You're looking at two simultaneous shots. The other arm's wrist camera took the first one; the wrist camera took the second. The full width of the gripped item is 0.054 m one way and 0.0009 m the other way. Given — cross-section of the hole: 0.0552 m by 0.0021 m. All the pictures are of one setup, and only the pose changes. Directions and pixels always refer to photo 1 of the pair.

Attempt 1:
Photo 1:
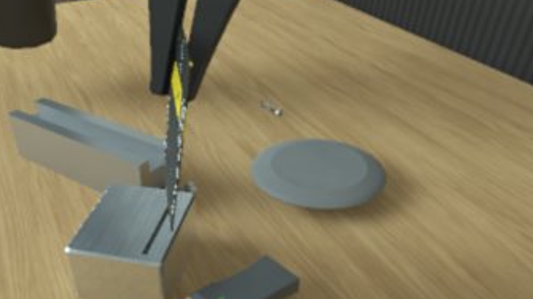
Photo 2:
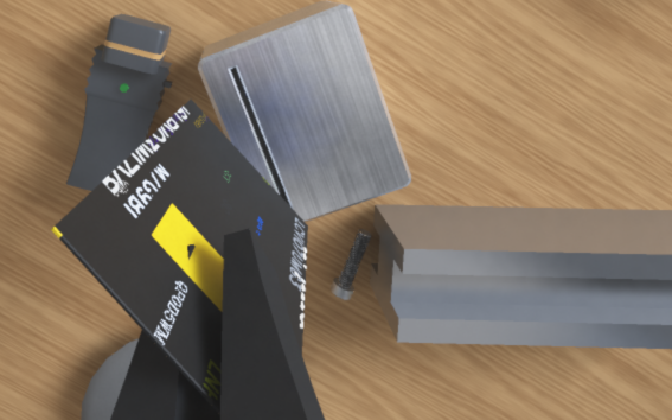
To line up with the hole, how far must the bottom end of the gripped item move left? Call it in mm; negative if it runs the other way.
4.8
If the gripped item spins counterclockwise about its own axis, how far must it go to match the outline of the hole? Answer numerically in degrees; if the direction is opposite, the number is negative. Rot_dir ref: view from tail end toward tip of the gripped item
-22
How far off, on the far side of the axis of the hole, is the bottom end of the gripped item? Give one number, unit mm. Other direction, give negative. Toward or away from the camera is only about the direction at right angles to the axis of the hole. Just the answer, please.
-2.7
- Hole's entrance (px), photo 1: [160, 223]
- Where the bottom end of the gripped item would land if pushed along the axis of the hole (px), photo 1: [169, 225]

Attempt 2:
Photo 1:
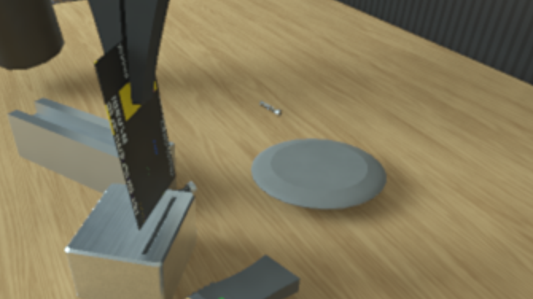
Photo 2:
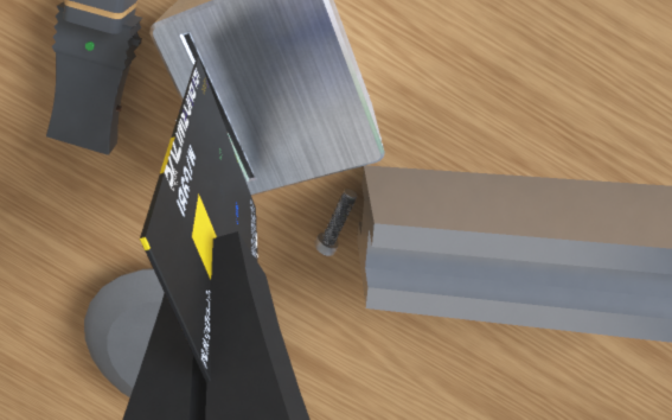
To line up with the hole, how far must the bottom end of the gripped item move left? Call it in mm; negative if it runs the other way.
-0.3
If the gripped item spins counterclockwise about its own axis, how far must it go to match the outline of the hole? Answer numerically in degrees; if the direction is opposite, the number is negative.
4
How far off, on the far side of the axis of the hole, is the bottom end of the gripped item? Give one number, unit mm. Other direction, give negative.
5.4
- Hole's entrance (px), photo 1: [160, 223]
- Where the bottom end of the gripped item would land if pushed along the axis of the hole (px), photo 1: [159, 217]

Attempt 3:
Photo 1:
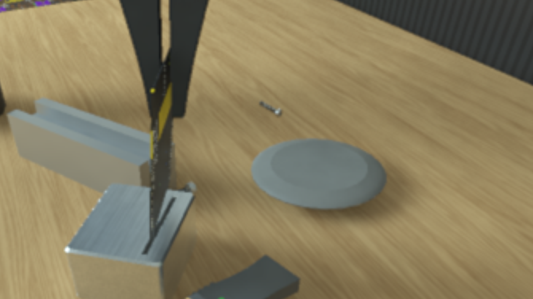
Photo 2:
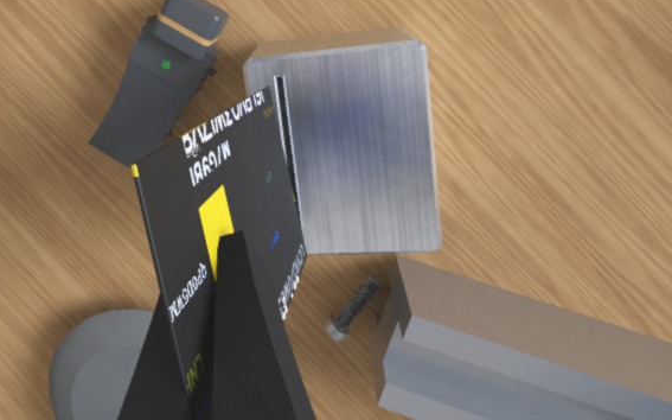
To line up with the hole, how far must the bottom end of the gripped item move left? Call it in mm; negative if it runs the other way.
0.4
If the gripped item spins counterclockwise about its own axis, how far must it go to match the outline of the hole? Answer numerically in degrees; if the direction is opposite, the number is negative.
-6
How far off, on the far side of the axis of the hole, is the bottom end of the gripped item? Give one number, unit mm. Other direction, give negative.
0.2
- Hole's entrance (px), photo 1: [160, 223]
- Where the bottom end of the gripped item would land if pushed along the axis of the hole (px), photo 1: [161, 222]
